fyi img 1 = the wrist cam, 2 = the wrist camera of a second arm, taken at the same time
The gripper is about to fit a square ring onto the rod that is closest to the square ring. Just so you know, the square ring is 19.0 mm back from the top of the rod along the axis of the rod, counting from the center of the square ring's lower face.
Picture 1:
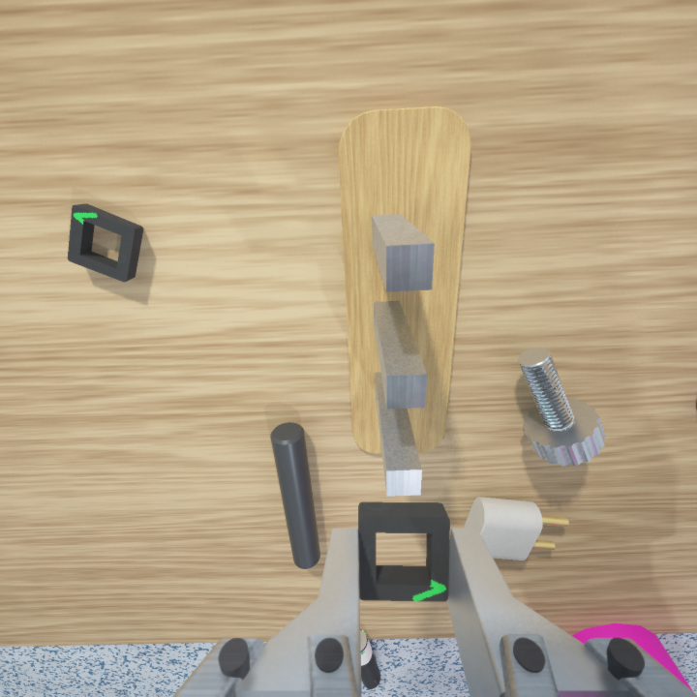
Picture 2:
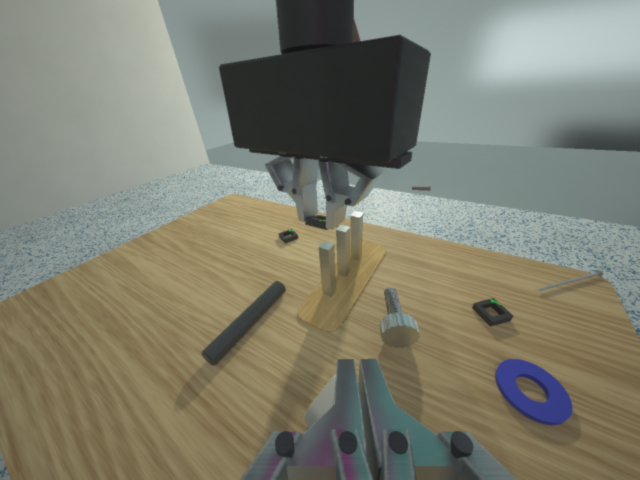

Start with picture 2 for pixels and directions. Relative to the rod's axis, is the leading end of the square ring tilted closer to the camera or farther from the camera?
Closer
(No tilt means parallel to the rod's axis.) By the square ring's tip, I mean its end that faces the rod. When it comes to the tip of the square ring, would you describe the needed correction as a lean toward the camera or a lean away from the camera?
Away
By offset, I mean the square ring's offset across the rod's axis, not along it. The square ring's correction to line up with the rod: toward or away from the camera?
Toward
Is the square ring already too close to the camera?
No
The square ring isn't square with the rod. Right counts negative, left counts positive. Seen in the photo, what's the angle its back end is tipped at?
-10°
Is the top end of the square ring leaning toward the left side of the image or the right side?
Right side
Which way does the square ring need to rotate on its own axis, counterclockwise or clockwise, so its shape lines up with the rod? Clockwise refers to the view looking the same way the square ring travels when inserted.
Counterclockwise
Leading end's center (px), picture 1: x=400, y=541
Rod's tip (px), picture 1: x=403, y=483
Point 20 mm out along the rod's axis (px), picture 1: x=414, y=545
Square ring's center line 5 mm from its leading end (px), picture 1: x=402, y=554
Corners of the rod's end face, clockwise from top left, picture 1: x=386, y=470, x=421, y=469, x=420, y=495, x=386, y=496
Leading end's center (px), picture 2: x=321, y=225
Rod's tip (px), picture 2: x=326, y=245
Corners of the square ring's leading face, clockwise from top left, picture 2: x=304, y=224, x=318, y=221, x=338, y=226, x=326, y=230
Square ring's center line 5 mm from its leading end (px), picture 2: x=322, y=219
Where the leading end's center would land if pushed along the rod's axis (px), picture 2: x=323, y=244
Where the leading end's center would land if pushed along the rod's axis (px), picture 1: x=392, y=482
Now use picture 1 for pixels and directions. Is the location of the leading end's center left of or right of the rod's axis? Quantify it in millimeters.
Left, 3.3 mm
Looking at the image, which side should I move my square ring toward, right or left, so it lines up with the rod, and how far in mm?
Right, 3.3 mm
